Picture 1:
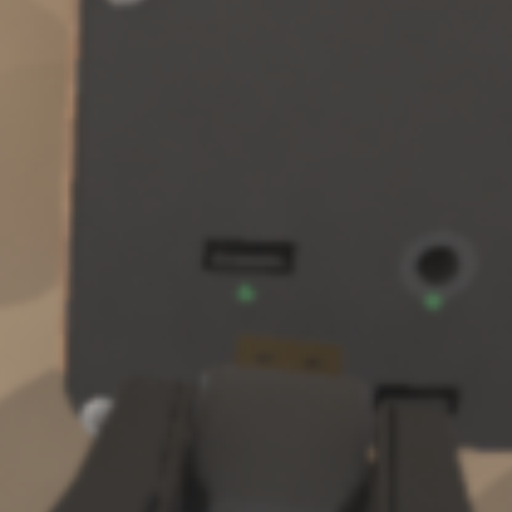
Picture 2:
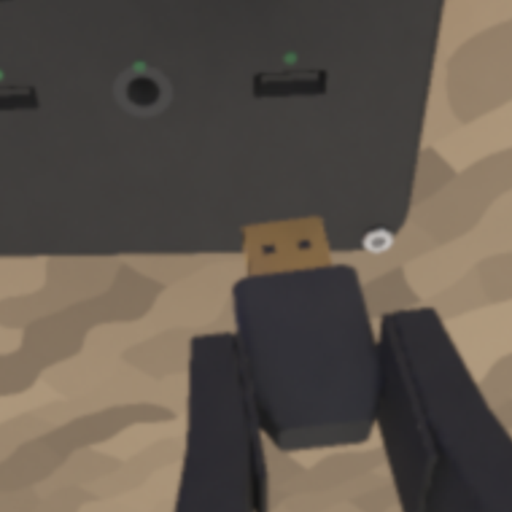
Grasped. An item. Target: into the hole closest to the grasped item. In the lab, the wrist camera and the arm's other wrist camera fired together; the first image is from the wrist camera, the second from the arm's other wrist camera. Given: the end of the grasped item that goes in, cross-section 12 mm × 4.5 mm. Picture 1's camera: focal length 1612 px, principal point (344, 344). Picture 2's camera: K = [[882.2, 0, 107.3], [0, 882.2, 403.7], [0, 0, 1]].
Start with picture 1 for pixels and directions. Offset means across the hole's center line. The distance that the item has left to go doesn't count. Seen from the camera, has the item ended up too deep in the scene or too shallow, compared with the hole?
Too shallow

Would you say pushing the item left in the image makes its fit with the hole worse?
No

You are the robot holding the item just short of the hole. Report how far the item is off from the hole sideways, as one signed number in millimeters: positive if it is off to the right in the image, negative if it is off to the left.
+2.1 mm

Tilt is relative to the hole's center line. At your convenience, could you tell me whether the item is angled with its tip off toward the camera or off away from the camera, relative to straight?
Away

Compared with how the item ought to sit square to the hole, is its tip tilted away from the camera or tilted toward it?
Away from the camera

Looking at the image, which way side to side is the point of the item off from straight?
Right

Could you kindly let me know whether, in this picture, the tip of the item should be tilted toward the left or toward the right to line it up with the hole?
The tip should be tilted toward the left.
